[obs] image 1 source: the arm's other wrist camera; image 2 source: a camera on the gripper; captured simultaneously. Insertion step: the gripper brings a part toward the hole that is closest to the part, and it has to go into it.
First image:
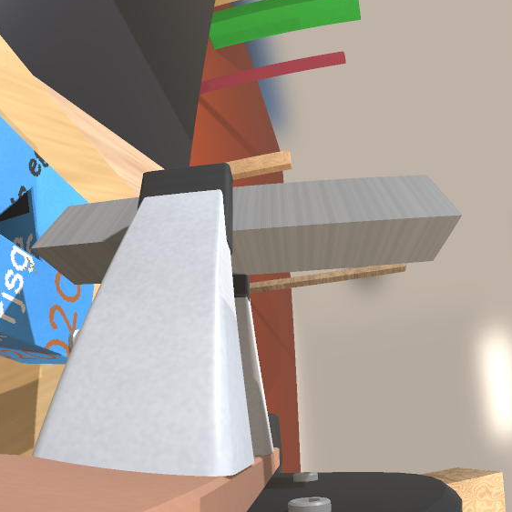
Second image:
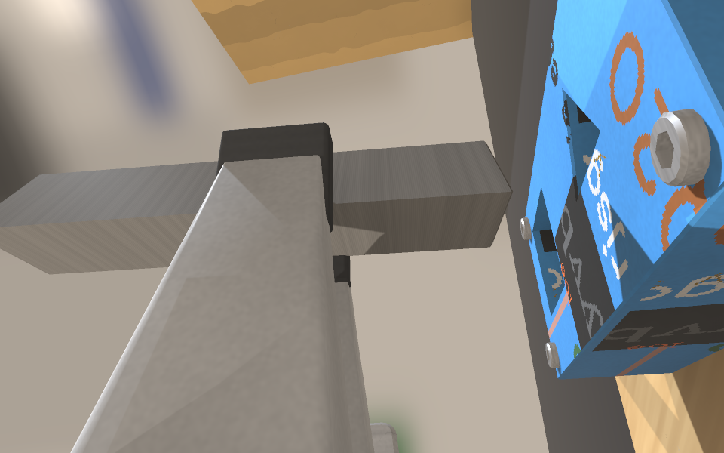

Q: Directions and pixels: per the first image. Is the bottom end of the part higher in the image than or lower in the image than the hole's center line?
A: lower

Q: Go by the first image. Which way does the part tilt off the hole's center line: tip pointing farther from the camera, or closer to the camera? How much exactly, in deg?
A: 7° closer

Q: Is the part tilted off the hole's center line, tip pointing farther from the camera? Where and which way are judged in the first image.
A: no

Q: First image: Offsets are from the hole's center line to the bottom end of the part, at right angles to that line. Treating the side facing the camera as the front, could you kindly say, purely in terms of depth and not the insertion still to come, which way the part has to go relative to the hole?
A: Toward the back

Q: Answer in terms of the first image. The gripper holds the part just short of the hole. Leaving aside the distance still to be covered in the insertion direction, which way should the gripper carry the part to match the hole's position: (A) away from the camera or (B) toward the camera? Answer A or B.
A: A
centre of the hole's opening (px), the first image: (21, 224)
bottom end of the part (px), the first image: (57, 246)
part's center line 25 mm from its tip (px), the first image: (160, 237)
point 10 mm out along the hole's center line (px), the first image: (49, 216)
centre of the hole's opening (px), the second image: (577, 141)
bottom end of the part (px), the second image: (496, 193)
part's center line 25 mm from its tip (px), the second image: (343, 203)
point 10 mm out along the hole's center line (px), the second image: (515, 151)
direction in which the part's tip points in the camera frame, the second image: [1.00, -0.07, -0.06]
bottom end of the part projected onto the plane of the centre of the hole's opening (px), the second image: (591, 180)
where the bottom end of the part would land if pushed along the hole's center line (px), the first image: (16, 255)

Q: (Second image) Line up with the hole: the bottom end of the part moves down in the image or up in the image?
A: up
